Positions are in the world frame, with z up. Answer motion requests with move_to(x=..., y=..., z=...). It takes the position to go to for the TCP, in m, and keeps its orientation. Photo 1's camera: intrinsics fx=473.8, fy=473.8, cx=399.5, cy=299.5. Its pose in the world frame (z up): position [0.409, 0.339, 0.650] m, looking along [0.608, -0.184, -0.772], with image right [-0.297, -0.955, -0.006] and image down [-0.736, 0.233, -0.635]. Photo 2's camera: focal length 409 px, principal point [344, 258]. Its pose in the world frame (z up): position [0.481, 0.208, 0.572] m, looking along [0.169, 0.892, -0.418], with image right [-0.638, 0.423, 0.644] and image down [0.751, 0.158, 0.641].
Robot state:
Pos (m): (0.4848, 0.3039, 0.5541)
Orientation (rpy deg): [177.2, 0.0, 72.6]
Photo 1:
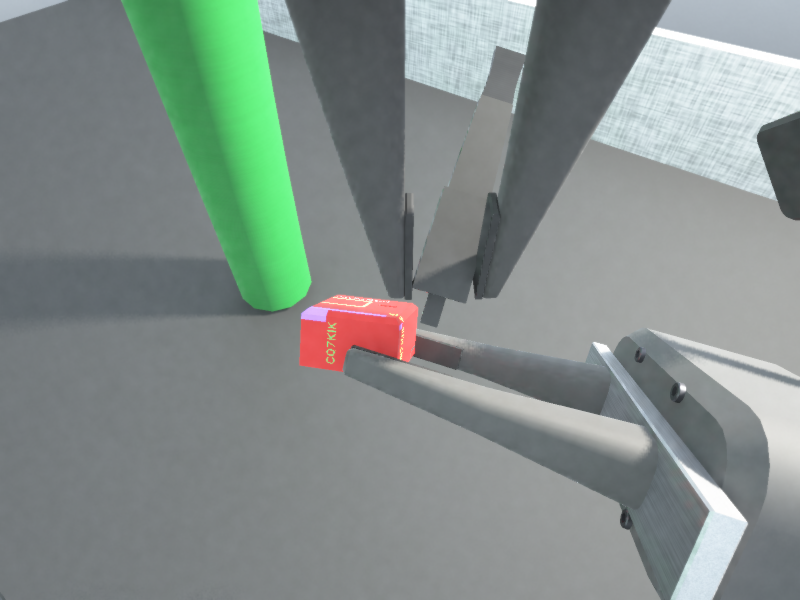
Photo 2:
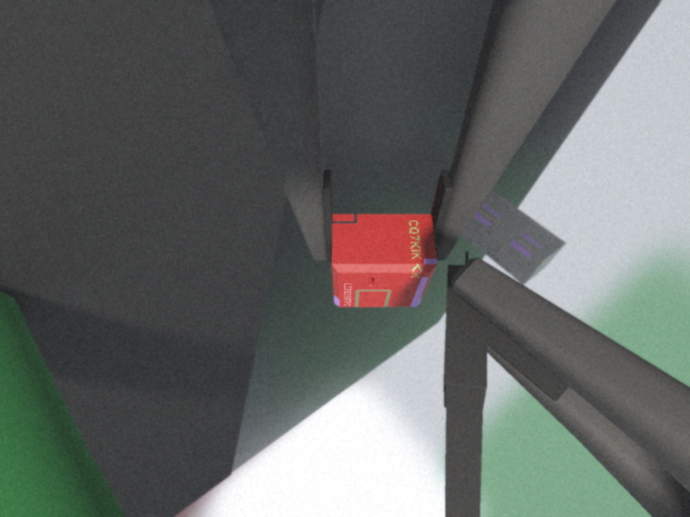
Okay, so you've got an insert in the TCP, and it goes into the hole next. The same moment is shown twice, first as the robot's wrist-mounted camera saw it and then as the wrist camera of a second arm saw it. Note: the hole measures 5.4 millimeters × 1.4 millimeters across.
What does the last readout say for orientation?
[177.2, 0.0, 72.6]
